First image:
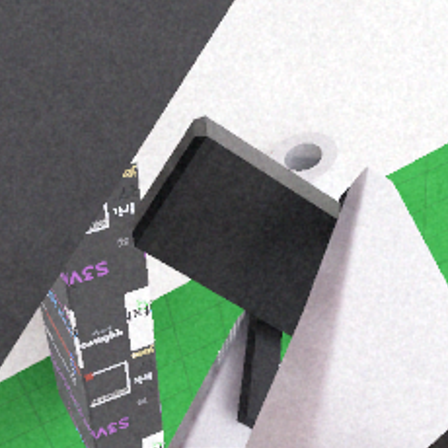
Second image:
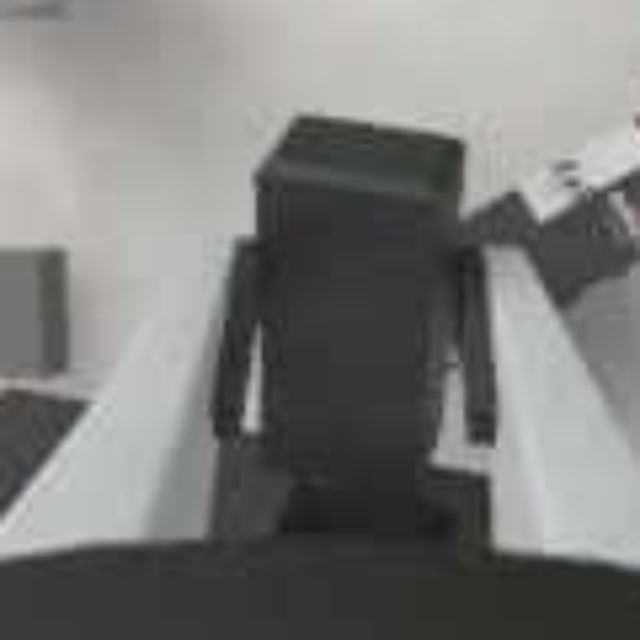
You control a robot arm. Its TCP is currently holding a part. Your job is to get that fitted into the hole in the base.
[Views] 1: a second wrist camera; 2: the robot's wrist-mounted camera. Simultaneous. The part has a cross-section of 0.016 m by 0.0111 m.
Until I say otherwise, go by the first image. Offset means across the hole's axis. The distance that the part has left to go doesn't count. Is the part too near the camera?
No
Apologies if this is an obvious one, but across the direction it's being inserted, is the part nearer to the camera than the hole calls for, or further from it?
further
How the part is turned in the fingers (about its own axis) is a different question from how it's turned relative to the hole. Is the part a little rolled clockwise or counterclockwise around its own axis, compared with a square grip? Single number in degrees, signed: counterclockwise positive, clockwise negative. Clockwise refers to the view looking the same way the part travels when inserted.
-14
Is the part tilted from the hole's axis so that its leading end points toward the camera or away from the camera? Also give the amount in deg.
away, 1°
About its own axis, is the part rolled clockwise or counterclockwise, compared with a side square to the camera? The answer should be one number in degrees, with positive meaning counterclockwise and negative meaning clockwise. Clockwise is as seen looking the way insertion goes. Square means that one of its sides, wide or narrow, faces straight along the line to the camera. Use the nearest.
14
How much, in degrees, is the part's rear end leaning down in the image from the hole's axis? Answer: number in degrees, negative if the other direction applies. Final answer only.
0
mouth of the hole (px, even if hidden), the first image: [102, 171]
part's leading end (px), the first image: [163, 174]
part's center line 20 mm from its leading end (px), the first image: [297, 256]
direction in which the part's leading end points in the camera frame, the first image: [-0.81, -0.48, -0.33]
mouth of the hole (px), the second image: [365, 532]
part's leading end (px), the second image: [353, 455]
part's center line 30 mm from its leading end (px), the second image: [361, 199]
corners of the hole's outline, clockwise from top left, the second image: [301, 478], [459, 507], [437, 592], [267, 558]
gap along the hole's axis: 6.6 mm
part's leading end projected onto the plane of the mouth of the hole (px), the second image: [351, 504]
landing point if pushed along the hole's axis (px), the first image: [115, 145]
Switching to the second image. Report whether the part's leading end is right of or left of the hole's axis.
left
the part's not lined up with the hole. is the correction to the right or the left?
to the right
